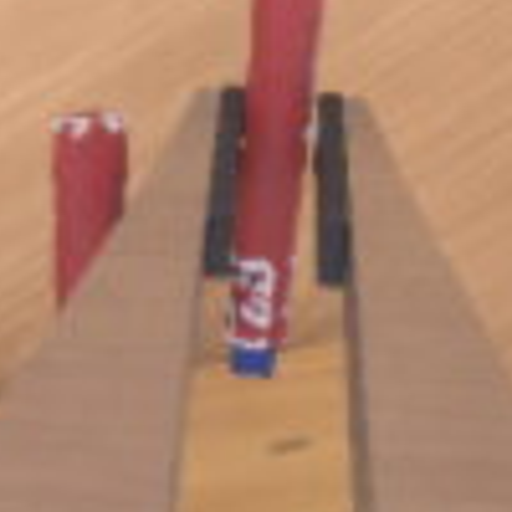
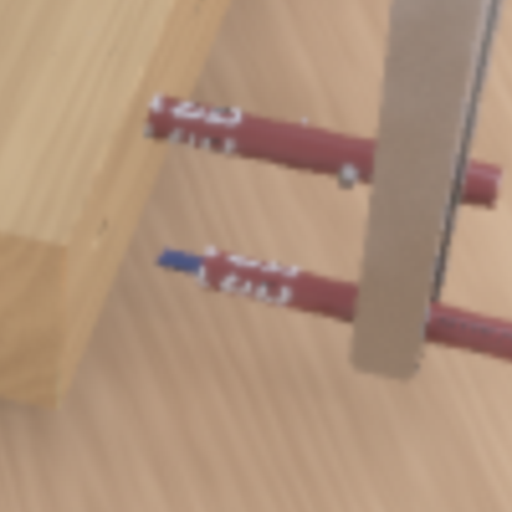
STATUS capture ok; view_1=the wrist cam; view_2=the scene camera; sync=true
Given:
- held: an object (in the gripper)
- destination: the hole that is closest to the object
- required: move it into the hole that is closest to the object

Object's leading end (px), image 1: x=251, y=374
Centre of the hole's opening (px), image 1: x=291, y=445
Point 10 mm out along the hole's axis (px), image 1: x=299, y=369
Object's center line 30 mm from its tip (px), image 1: x=277, y=115
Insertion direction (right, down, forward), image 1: [-0.05, 0.90, 0.43]
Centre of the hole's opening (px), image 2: x=100, y=235
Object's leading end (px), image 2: x=161, y=256
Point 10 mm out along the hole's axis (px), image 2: x=187, y=254
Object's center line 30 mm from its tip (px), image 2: x=423, y=320
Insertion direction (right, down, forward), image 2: [-0.95, -0.22, 0.22]
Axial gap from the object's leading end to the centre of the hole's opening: 6.3 mm
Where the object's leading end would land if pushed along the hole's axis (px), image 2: x=106, y=244
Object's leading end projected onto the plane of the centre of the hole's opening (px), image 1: x=247, y=420
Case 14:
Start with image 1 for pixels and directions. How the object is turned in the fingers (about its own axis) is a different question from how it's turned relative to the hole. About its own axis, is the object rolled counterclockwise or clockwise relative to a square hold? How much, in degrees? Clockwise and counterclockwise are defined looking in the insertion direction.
Can't tell exactly from this view: somewhere between 18.0° clockwise and 14.0° counterclockwise. A closer look or another angle would help.
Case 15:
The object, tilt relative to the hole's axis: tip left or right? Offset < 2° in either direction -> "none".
none
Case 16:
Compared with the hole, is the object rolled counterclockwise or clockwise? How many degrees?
Can't tell exactly from this view: somewhere between 42.0° clockwise and 10.0° clockwise. I'd look again from closer, or from another side.
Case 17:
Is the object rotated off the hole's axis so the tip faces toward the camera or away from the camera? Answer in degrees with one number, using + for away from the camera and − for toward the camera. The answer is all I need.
-1.0
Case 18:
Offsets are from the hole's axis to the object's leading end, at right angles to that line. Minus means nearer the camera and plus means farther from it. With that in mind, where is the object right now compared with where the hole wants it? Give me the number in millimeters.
+2.7 mm
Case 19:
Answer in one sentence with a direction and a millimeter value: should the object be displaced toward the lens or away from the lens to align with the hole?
It should be displaced 2.7 mm toward the lens.
